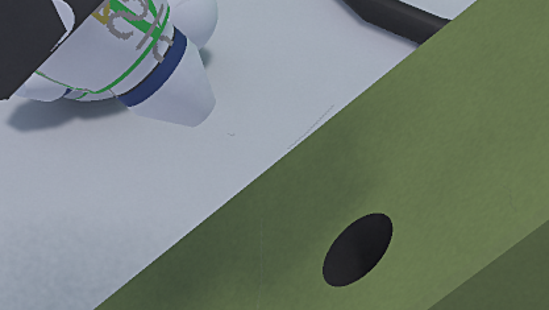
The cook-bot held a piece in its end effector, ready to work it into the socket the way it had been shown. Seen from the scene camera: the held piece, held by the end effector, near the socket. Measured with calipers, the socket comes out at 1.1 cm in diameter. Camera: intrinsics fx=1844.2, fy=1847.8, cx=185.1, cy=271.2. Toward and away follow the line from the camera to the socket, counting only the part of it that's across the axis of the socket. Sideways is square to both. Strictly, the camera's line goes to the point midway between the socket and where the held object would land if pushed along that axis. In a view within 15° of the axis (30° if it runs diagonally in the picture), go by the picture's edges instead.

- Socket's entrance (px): (357, 249)
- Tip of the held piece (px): (202, 112)
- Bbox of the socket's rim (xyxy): [322, 213, 392, 286]
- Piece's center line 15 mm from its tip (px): (108, 29)
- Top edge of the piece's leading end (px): (214, 98)
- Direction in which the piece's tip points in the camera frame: [0.70, 0.58, 0.42]
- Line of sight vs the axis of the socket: 58°
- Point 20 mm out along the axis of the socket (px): (248, 151)
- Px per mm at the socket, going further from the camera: 4.4
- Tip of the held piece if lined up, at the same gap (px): (207, 113)
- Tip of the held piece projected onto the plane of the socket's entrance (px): (352, 247)
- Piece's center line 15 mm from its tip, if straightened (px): (111, 30)
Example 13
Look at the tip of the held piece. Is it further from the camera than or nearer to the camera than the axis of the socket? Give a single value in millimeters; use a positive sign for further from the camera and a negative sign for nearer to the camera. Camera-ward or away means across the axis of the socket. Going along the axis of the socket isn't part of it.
+1.2
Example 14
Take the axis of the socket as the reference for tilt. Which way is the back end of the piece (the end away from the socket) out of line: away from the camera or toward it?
Away from the camera
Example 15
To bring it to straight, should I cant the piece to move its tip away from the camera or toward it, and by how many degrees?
Tip away from the camera, 4°
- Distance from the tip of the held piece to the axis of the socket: 1.2 mm
